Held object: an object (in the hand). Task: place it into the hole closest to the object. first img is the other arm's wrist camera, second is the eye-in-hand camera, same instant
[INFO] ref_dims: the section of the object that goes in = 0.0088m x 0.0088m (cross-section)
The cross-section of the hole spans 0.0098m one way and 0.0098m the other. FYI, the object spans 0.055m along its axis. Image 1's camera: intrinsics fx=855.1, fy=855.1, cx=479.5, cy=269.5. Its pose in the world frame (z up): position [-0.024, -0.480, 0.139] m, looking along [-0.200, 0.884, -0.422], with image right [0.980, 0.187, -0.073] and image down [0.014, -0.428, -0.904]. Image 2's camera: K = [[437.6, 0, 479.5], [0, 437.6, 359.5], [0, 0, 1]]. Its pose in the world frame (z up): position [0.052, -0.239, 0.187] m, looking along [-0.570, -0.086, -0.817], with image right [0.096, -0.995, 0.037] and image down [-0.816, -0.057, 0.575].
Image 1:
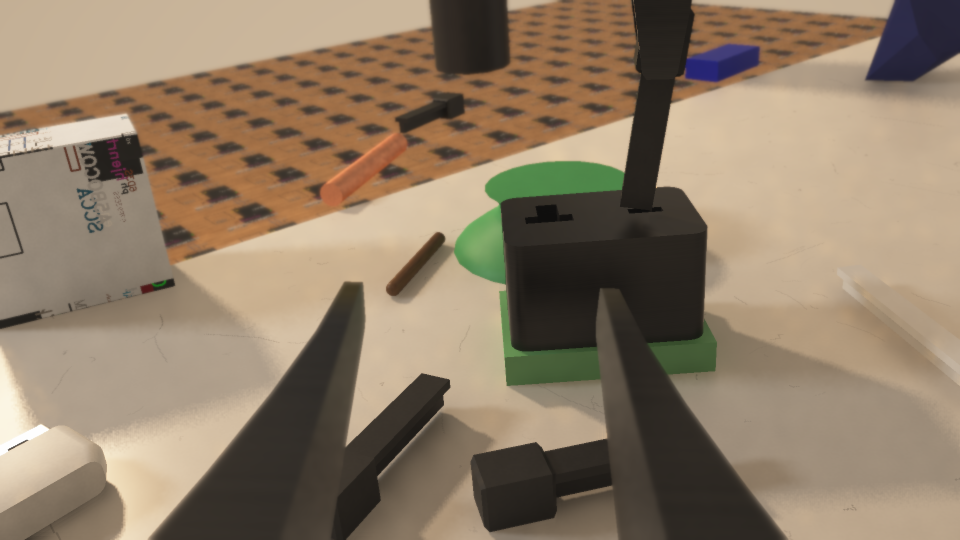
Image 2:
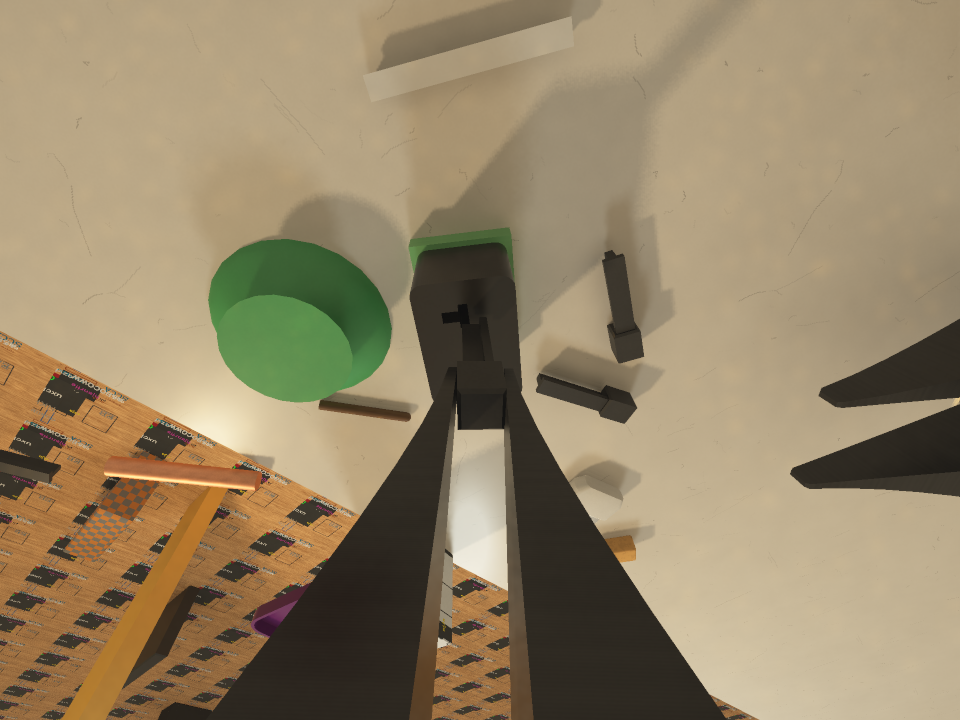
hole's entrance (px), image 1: (643, 206)
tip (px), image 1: (635, 202)
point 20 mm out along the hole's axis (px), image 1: (643, 139)
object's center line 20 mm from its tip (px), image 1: (646, 134)
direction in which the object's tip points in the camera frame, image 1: [-0.08, 0.89, 0.44]
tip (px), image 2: (474, 328)
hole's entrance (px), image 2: (455, 317)
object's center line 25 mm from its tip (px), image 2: (477, 359)
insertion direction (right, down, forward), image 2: [-0.04, -0.58, 0.82]
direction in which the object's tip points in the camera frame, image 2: [-0.05, -0.45, 0.89]
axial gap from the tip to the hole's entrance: 3.7 mm
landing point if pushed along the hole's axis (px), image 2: (473, 323)
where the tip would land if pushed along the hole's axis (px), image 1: (634, 215)

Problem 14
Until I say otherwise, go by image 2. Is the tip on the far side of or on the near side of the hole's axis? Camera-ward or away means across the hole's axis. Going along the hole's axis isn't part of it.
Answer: far side

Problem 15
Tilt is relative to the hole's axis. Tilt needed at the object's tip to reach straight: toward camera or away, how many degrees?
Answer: Toward, 8.6°

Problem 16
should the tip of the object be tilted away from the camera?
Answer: no

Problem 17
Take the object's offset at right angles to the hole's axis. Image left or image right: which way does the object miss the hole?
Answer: Image right

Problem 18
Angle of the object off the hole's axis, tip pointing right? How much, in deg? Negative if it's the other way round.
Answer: -0.6
